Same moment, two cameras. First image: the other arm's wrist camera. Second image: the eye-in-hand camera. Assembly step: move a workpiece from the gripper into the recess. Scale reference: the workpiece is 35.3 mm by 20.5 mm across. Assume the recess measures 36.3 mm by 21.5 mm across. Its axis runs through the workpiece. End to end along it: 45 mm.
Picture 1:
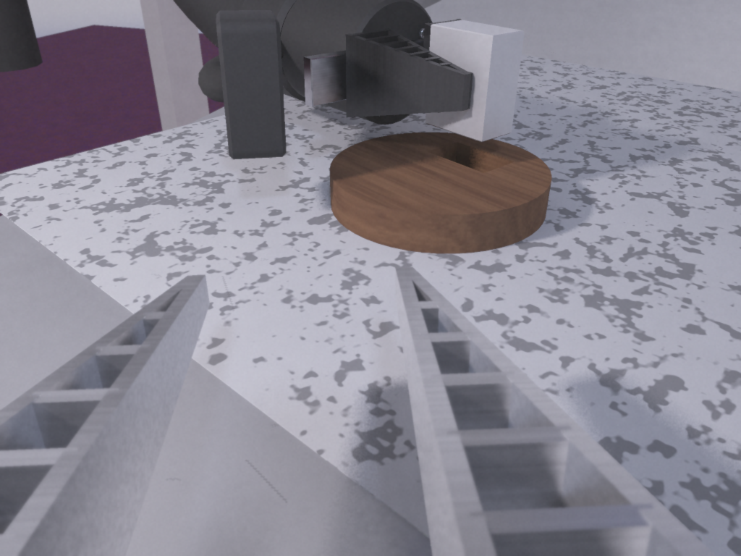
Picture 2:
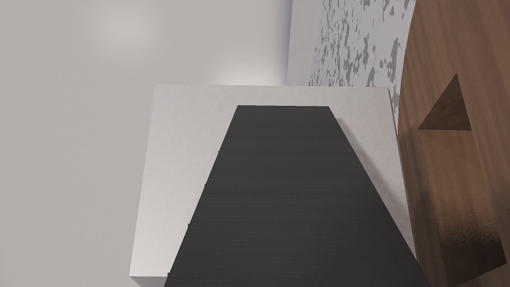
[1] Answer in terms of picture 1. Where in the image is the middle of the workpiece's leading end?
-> [467, 128]
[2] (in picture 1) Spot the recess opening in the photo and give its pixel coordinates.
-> [469, 156]
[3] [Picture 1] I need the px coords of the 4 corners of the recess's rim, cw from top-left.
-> [426, 151], [457, 141], [514, 161], [484, 173]
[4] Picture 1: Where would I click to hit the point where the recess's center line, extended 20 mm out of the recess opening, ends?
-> [473, 115]
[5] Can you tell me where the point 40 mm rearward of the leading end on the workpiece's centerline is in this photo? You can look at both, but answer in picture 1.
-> [475, 38]
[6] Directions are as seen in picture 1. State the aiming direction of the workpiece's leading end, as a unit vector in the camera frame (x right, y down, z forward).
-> [-0.01, 0.86, 0.51]
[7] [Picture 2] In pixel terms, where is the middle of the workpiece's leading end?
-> [388, 195]
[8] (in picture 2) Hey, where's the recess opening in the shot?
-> [452, 182]
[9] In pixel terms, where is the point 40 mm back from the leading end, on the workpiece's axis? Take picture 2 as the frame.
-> [177, 192]
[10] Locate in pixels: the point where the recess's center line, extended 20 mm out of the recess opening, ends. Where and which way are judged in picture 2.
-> [349, 180]
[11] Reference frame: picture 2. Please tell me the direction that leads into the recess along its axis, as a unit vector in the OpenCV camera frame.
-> [1.00, 0.02, 0.02]
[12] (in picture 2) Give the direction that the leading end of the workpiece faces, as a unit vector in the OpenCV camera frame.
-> [1.00, 0.01, 0.01]
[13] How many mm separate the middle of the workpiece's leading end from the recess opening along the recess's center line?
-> 13.0 mm
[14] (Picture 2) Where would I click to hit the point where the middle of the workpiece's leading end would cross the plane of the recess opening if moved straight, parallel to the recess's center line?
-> [455, 196]
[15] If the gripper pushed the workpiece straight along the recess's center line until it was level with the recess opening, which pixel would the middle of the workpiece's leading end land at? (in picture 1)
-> [465, 154]
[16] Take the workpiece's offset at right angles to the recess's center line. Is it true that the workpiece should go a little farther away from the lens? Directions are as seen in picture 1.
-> No
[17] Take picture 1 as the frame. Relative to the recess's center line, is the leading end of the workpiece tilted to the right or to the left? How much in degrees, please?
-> left, 1°
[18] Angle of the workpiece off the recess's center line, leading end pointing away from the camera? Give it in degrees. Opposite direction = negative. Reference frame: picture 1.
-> -1
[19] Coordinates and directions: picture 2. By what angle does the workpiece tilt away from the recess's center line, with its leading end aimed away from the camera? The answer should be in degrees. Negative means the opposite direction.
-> -1
